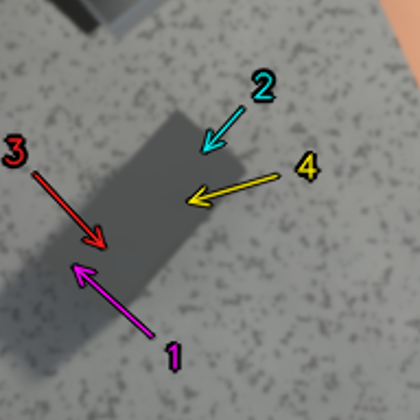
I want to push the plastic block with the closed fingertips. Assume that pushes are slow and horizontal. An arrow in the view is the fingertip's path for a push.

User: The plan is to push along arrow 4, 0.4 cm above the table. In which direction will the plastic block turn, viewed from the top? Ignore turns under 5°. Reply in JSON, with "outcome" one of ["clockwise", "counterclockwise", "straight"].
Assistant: {"outcome": "counterclockwise"}
